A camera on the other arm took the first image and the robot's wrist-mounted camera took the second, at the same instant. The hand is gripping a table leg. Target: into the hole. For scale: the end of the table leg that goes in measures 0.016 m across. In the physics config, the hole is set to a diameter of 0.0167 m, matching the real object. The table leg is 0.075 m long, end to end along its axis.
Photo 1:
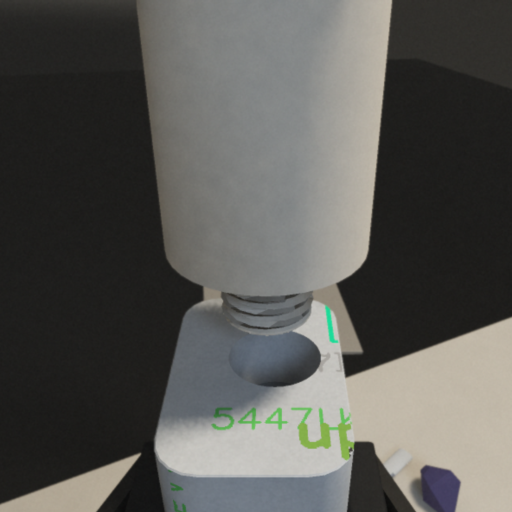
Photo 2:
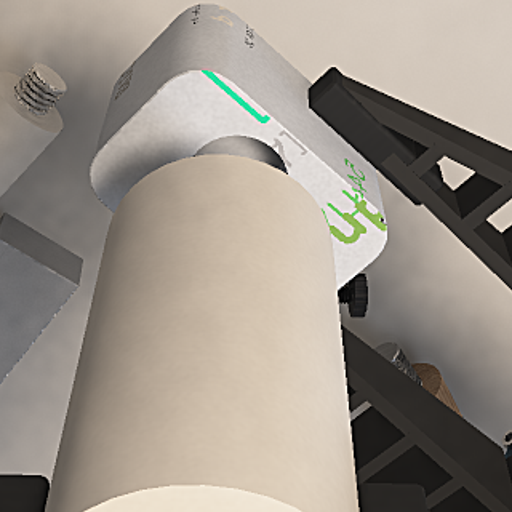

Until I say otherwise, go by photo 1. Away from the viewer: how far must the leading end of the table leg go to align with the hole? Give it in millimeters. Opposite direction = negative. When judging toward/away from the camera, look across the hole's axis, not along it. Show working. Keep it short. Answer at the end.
Photo 1: leading end at (267, 310), hole at (274, 356)
Photo 2: leading end at (222, 208), hole at (236, 181)
Let g be the gap along the axis, d the offset away from photo 1's camera, and s the offset to the right in photo 1
s ≈ -1.3 mm
In photo 1 it looks 7.9 mm out along the axis: 0.78 g + 0.62 d = 7.9
In photo 2 it looks 4.1 mm out along the axis: 0.48 g - 0.57 d - 0.67 s = 4.1
Solving: g = 8.8 mm, d = 1.7 mm
Final answer: -1.7
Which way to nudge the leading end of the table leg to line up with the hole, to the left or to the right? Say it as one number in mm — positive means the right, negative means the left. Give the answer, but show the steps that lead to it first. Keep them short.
Leading end at (267, 310), hole at (274, 356)
Gap along the axis ≈ 8.8 mm
Pushed straight in, it lands at (267, 350)
Its miss has a component of 7.0 px to the left
Scale that way ≈ 5.49 px/mm
Offset = 7.0 / 5.49 = 1.3 mm
Final answer: 1.3
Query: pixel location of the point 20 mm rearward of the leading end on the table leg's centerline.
(266, 203)
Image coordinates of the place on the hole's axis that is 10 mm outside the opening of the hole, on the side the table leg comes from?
(274, 310)
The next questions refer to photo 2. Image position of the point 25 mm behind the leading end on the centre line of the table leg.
(216, 302)
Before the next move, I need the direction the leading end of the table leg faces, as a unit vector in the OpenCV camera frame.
[0.00, -0.52, 0.86]
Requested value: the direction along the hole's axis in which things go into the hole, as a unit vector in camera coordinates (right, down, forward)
[0.00, -0.52, 0.86]
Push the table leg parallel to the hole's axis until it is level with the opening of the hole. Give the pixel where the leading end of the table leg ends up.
(224, 180)
